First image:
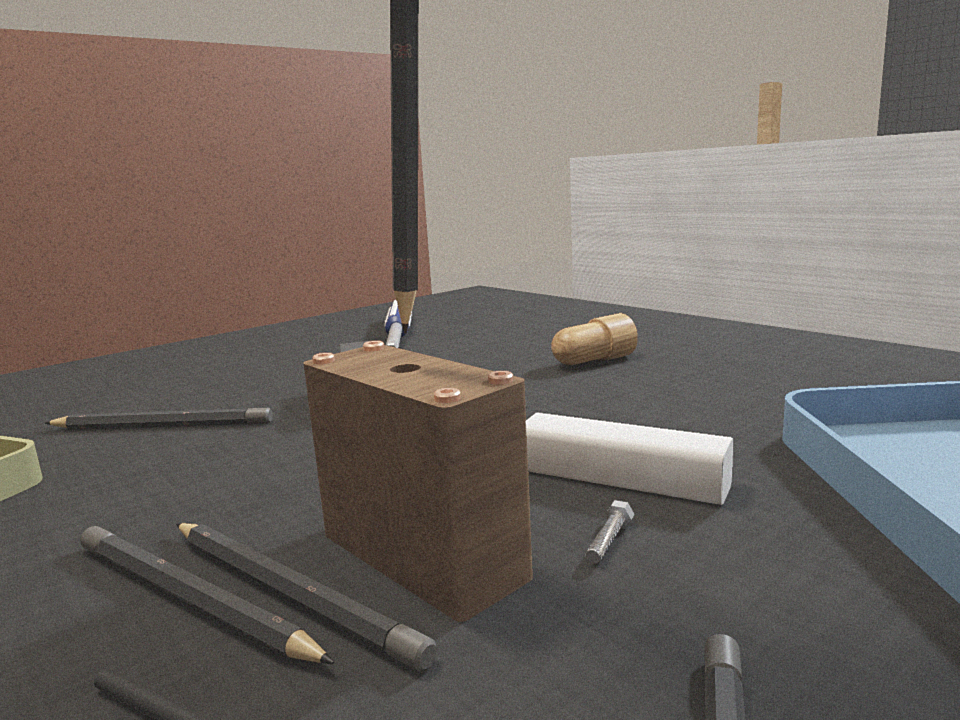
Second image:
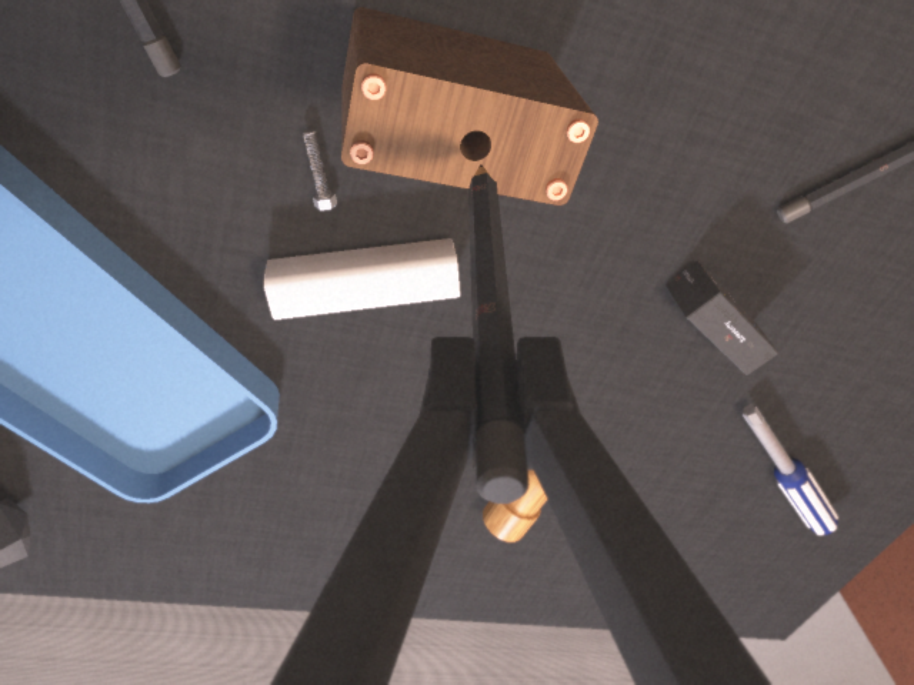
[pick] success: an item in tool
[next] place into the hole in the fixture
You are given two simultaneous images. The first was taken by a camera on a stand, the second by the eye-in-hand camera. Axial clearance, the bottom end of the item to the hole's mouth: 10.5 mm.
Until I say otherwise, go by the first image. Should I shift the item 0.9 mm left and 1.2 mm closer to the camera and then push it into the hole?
No. Tilt the item's back end 4.5° left and 5.7° farther from the camera, pivoting on its leading end. Then make that move, and guide it straight in.
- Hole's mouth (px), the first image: (405, 368)
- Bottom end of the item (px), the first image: (405, 333)
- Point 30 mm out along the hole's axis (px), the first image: (396, 269)
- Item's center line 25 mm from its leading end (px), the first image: (405, 250)
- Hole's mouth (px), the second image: (475, 146)
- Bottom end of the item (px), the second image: (481, 165)
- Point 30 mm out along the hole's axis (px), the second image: (492, 191)
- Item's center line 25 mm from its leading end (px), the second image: (483, 204)
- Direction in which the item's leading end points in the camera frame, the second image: [0.00, -0.60, 0.80]
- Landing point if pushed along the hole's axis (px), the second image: (475, 150)
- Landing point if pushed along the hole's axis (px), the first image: (408, 367)
